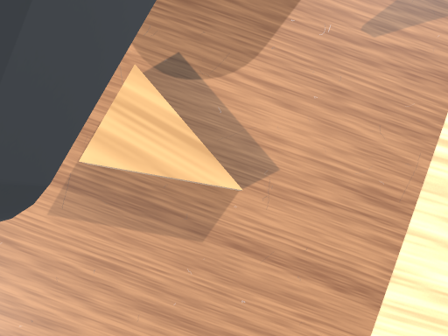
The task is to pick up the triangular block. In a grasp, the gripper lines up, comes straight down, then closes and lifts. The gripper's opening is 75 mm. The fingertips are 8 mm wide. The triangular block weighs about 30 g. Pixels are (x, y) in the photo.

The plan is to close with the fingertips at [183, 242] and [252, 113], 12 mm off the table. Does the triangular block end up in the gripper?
Yes.
